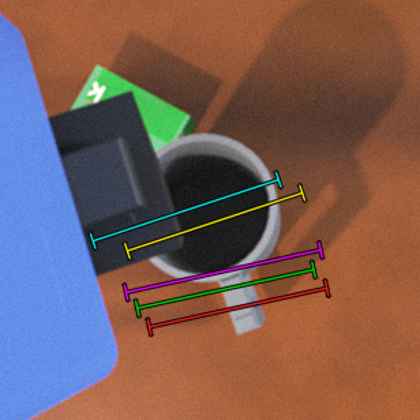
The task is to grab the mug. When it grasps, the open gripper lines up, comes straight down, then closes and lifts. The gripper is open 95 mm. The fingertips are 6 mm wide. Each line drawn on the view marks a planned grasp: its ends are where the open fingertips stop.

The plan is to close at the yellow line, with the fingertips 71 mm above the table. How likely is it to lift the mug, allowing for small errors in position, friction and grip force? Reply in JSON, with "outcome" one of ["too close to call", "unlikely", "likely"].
{"outcome": "likely"}
